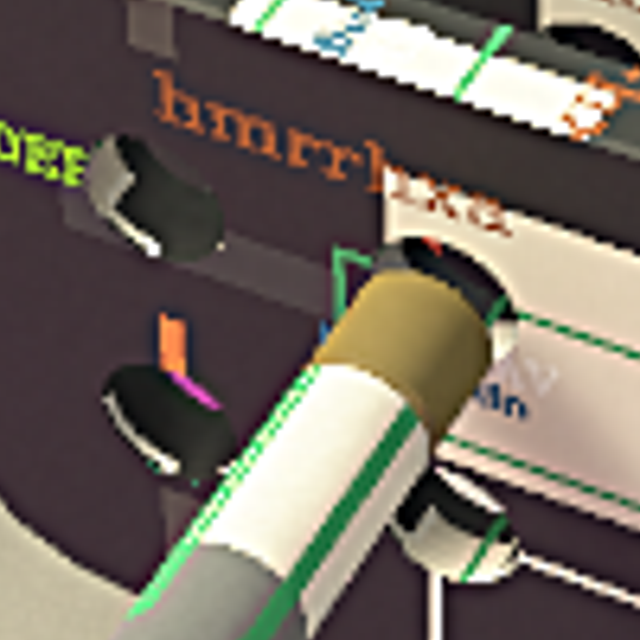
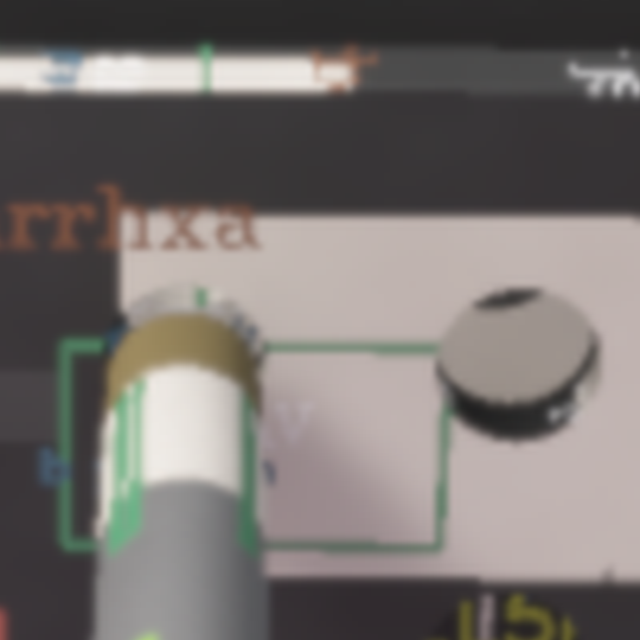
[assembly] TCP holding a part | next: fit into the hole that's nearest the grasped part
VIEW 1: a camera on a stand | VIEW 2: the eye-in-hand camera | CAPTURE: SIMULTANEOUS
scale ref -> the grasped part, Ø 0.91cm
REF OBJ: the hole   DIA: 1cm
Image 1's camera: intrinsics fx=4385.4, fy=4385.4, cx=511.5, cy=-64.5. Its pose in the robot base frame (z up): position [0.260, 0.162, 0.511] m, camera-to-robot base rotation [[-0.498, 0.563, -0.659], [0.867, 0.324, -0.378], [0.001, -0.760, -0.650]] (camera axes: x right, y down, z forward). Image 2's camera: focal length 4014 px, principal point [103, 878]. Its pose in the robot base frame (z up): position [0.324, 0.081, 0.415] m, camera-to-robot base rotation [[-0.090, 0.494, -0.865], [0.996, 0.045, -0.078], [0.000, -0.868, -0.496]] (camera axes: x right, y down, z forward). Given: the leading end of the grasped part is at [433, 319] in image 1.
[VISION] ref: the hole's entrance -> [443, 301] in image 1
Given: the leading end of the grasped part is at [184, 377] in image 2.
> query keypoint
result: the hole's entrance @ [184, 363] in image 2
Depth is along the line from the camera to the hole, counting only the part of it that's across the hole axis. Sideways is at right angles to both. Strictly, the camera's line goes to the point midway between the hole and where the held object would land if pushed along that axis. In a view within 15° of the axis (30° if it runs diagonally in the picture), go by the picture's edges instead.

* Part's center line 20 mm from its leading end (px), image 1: [276, 544]
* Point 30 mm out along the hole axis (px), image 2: [182, 579]
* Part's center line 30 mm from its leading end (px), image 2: [182, 595]
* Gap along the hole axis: 1 mm
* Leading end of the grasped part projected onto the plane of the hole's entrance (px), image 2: [184, 368]
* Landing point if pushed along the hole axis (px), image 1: [444, 304]
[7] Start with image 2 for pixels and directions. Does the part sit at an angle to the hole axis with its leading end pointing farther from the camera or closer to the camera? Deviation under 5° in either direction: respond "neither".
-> neither
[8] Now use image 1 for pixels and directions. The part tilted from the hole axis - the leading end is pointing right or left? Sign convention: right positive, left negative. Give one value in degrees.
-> 0
